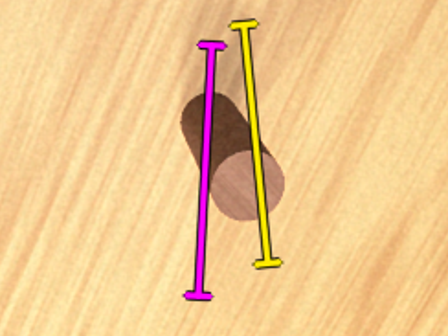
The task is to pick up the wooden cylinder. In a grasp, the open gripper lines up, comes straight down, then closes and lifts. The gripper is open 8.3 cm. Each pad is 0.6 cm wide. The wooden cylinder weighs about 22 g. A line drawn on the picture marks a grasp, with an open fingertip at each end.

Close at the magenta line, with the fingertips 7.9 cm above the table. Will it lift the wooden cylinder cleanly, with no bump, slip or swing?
No
